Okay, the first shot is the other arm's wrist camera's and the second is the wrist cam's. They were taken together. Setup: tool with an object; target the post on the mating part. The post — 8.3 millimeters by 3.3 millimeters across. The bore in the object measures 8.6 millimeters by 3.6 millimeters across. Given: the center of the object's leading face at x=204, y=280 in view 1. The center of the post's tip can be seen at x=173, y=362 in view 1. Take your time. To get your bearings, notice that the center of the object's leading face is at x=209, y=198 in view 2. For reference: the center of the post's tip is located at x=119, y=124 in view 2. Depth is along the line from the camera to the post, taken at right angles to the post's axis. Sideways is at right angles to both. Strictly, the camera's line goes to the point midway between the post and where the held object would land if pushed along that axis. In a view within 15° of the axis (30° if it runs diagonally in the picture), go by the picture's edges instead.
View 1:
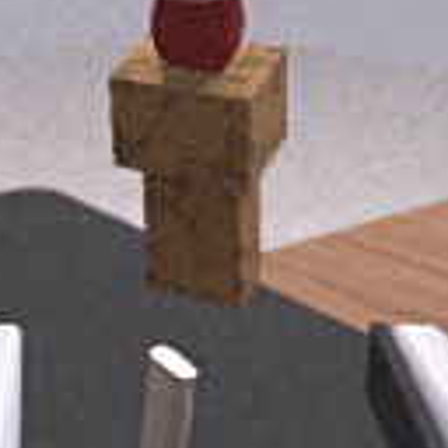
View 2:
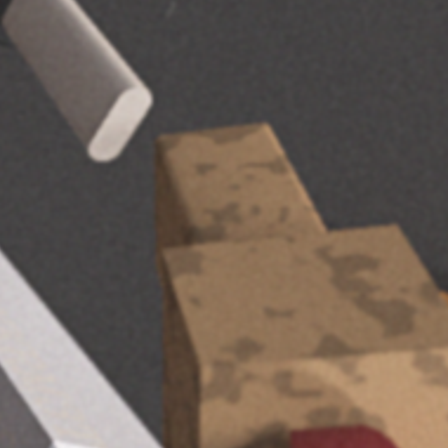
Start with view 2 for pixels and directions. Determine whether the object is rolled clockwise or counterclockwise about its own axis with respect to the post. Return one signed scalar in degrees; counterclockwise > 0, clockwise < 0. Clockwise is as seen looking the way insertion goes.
33

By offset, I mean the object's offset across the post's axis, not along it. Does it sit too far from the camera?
Yes.

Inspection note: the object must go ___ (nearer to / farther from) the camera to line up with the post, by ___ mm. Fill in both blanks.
Nearer to, 3 mm

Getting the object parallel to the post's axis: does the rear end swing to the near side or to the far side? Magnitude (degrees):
far side, 9°

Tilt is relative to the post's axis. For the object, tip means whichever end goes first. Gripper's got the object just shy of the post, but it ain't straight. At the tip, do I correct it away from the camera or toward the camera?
Toward

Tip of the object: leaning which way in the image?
Right

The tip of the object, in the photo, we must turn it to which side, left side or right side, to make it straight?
left
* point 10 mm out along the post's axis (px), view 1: x=181, y=300
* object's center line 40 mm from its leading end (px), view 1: x=197, y=32
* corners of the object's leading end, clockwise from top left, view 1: x=169, y=252, x=262, y=273, x=241, y=311, x=145, y=288
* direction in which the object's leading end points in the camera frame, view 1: [0.07, 0.91, 0.40]
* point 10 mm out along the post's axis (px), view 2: x=160, y=178
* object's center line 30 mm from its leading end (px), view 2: x=300, y=418
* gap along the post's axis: 12 mm
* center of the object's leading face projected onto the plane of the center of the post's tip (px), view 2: x=157, y=132
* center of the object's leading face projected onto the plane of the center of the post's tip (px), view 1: x=194, y=355

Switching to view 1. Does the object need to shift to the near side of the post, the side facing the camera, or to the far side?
near

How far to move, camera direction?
3 mm toward the camera.
